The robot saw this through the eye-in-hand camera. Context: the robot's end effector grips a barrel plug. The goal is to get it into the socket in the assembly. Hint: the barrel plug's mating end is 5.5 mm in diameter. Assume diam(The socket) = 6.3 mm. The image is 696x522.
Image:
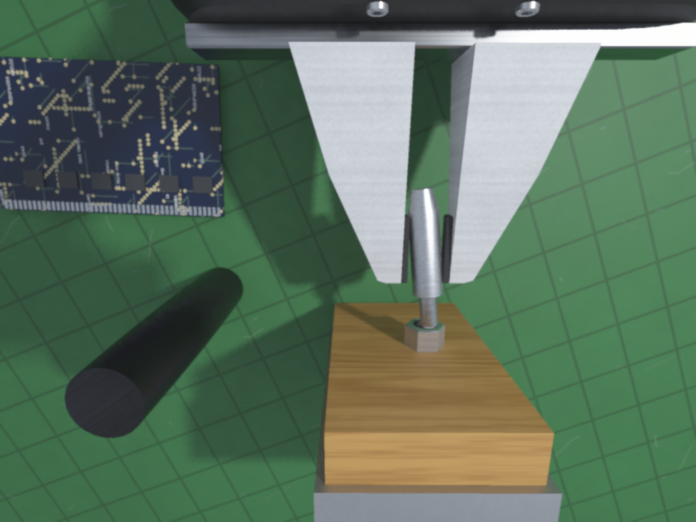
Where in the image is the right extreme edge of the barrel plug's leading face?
(435, 326)
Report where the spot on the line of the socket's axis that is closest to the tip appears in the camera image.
(425, 319)
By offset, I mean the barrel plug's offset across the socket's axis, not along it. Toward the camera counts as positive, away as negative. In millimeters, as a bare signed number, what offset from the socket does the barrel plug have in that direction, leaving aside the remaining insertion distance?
5
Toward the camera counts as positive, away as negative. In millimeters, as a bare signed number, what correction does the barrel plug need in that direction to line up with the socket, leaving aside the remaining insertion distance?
-5
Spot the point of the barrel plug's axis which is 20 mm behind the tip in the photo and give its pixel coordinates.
(426, 265)
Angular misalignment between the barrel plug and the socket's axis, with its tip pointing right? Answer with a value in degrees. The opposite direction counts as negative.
5.6
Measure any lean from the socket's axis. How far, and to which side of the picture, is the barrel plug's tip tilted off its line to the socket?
5.6° to the right
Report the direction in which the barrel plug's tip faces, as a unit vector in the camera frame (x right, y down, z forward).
[0.10, 0.96, 0.24]
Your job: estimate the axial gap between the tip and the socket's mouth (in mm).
2 mm
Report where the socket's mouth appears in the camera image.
(425, 324)
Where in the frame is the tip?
(429, 326)
